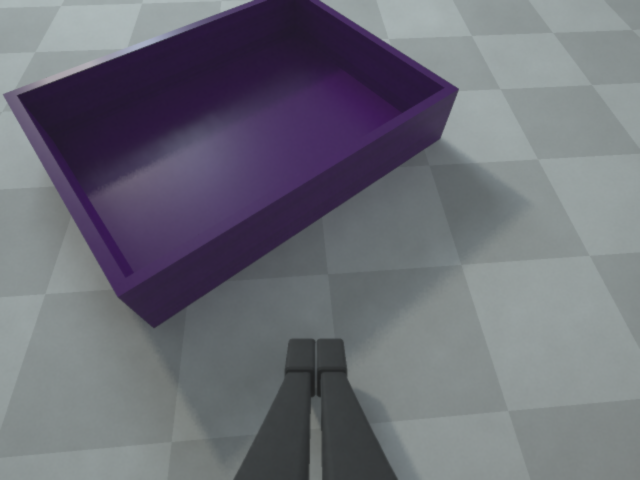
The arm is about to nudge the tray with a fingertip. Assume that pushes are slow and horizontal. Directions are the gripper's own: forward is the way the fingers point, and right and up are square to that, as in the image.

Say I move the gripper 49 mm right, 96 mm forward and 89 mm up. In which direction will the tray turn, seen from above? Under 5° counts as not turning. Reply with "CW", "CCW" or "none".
CCW

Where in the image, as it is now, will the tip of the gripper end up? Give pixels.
[418, 78]

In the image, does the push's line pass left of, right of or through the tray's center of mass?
Right of it
